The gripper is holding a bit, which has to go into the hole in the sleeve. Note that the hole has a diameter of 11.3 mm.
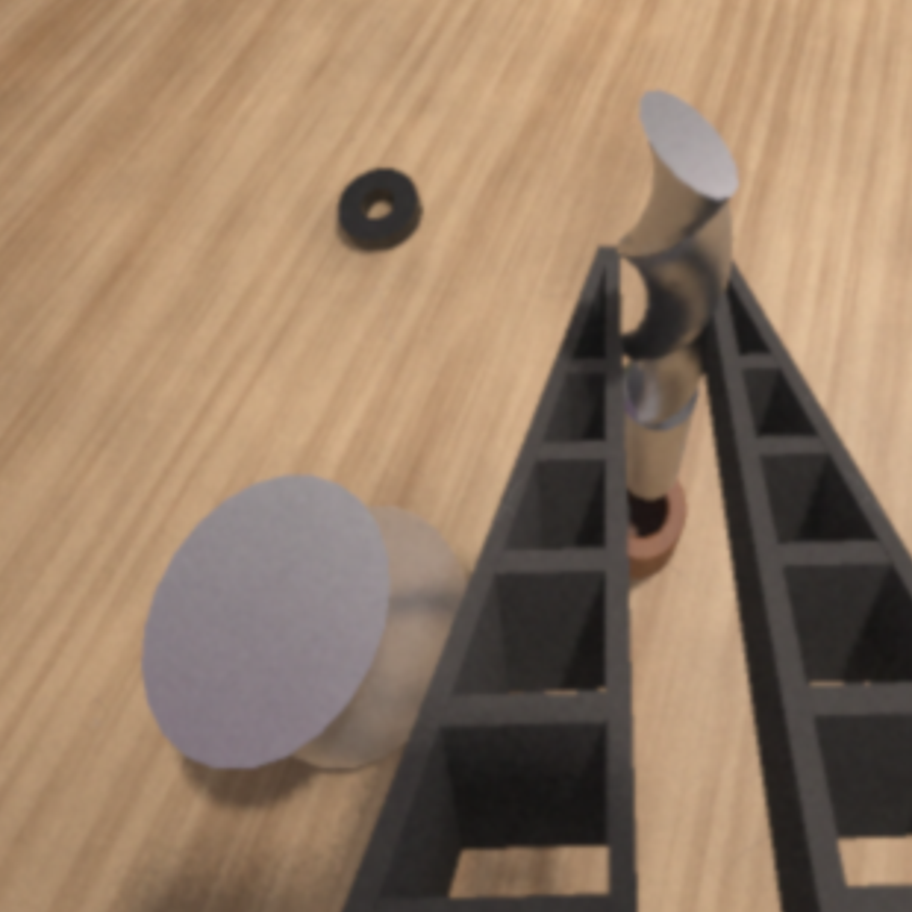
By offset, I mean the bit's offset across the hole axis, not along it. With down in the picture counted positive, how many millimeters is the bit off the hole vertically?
-2 mm
